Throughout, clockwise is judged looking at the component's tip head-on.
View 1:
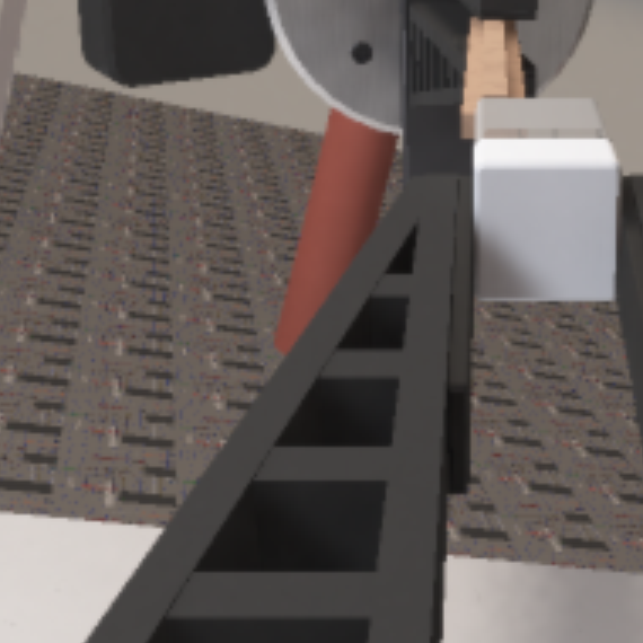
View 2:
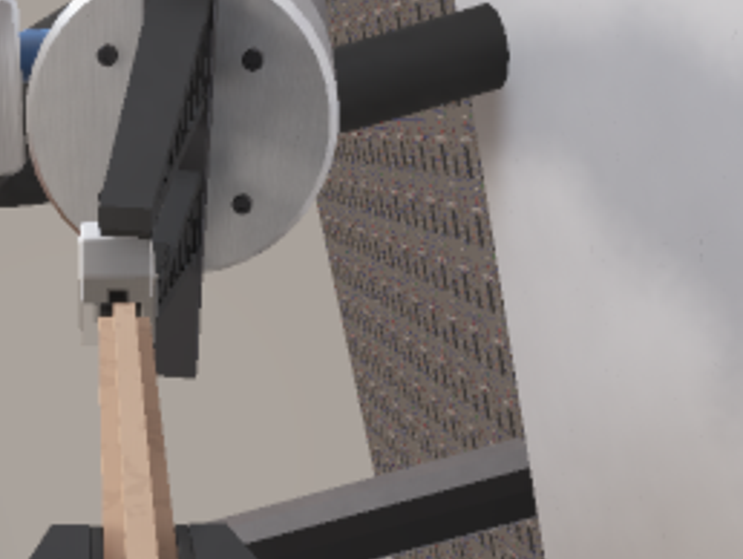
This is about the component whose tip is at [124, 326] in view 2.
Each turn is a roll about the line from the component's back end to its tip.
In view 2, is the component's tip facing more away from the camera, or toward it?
Away
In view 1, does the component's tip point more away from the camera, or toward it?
Toward
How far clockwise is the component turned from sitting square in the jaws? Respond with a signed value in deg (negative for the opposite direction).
0
